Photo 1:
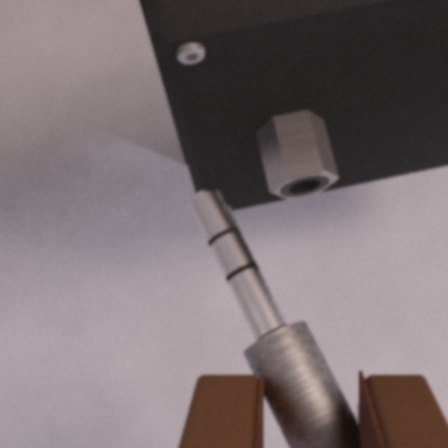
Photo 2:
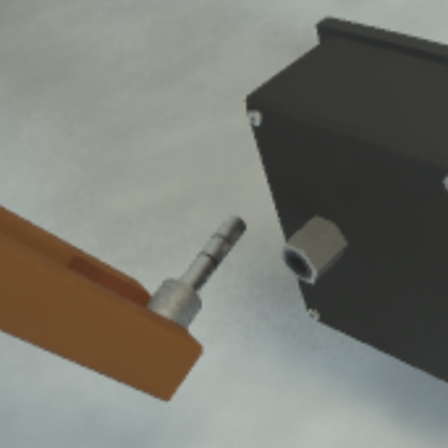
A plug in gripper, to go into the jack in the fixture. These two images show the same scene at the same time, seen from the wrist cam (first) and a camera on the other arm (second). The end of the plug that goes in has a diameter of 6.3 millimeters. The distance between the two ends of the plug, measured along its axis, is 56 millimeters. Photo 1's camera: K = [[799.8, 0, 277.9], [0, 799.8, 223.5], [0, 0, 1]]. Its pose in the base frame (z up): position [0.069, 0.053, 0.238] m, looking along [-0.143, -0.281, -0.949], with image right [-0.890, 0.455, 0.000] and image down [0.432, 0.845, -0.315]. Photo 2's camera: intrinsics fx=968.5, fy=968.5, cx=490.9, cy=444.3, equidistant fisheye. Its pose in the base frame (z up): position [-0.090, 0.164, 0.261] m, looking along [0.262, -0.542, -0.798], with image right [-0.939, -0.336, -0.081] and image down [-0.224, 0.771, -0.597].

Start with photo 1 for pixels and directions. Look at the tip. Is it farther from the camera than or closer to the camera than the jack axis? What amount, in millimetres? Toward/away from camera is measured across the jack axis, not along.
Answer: closer, 10 mm

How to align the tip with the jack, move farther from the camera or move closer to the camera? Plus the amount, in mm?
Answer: farther, 10 mm
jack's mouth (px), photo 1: (304, 186)
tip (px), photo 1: (202, 195)
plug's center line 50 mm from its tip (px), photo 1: (327, 442)
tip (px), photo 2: (238, 221)
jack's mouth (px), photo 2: (297, 264)
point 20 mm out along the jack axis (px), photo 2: (248, 310)
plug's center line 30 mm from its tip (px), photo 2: (182, 295)
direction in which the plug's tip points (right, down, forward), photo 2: [0.34, -0.77, 0.54]
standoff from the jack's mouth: 1 mm
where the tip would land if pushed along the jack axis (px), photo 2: (239, 220)
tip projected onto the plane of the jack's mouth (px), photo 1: (202, 191)
